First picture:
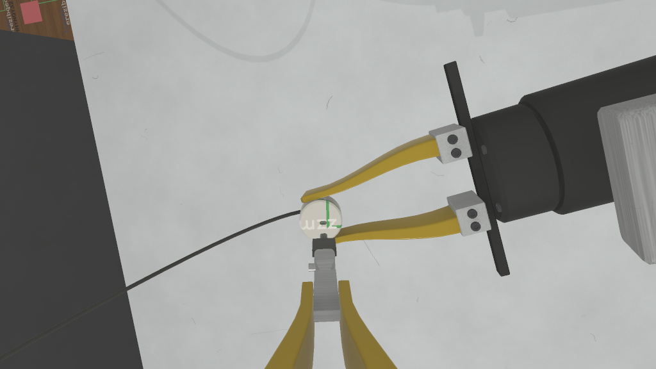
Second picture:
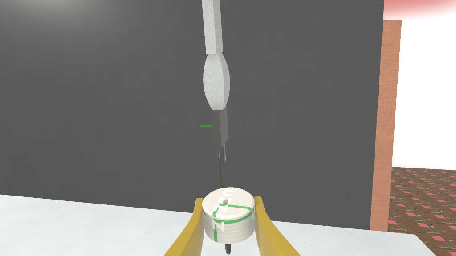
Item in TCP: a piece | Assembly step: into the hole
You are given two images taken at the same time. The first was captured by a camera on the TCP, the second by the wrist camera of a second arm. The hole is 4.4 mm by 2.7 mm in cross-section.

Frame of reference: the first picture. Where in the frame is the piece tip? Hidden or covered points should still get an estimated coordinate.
(323, 235)
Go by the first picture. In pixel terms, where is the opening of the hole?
(323, 222)
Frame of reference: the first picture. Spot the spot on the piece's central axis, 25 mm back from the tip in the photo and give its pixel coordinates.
(324, 252)
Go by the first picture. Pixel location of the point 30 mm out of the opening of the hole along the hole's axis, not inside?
(323, 239)
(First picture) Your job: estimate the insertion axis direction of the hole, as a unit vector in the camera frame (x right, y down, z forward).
[-0.02, -0.21, 0.98]
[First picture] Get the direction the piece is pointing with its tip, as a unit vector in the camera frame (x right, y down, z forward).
[-0.02, -0.21, 0.98]
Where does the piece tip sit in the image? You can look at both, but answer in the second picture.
(222, 161)
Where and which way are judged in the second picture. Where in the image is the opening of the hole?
(225, 201)
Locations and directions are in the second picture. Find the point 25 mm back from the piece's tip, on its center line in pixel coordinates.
(219, 112)
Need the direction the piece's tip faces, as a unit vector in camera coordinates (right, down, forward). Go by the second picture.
[0.06, 0.94, 0.33]
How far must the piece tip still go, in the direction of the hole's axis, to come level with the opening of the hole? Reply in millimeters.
22.7 mm
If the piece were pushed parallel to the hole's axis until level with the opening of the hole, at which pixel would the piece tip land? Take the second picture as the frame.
(225, 201)
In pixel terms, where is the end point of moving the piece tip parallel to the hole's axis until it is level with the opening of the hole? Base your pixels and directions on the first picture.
(323, 222)
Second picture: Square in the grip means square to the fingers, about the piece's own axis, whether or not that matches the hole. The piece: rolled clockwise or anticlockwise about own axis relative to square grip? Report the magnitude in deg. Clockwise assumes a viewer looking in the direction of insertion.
Can't tell exactly from this view: somewhere between 31° clockwise and 4° anticlockwise. A closer look or another angle would help.
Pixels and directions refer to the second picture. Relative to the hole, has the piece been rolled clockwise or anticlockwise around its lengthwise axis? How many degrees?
Can't tell exactly from this view: somewhere between 16° clockwise and 19° anticlockwise. I'd look again from closer, or from another side.
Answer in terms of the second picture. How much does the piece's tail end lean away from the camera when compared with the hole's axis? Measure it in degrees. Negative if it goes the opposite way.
0
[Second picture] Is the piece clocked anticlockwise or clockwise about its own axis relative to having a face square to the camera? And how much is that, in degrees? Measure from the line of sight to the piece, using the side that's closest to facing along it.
Can't tell exactly from this view: somewhere between 35° clockwise and 15° anticlockwise. A closer look or another angle would help.
